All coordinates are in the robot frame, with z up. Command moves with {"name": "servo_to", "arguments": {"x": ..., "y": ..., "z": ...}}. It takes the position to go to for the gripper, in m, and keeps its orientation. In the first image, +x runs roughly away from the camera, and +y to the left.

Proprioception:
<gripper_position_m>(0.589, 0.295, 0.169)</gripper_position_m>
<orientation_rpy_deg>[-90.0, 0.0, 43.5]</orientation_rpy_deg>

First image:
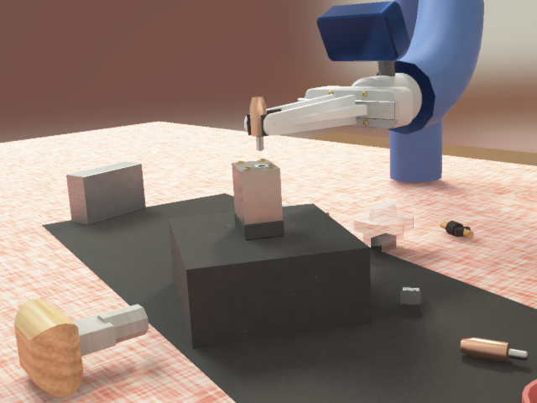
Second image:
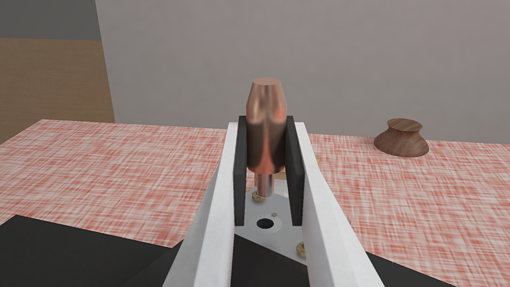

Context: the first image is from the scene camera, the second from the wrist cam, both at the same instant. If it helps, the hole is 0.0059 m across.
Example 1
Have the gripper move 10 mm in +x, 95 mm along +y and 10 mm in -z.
{"name": "servo_to", "arguments": {"x": 0.599, "y": 0.390, "z": 0.159}}
